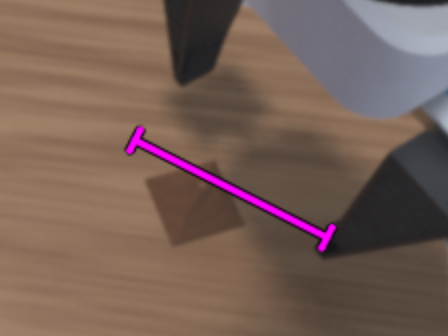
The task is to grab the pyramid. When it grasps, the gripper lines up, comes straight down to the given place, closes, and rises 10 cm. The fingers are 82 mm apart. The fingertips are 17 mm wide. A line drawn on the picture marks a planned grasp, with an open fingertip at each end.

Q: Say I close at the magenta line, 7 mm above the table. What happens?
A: It slips out of the fingers as they lift.
